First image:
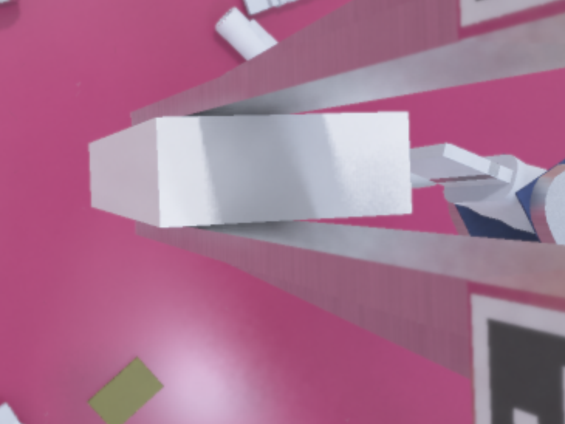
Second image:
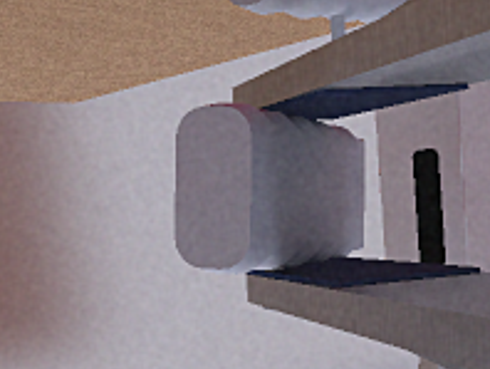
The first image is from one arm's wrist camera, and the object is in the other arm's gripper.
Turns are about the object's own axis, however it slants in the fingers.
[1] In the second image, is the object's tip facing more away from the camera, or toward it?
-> away
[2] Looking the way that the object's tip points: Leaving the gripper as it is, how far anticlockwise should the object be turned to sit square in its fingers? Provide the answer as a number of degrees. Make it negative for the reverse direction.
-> +4
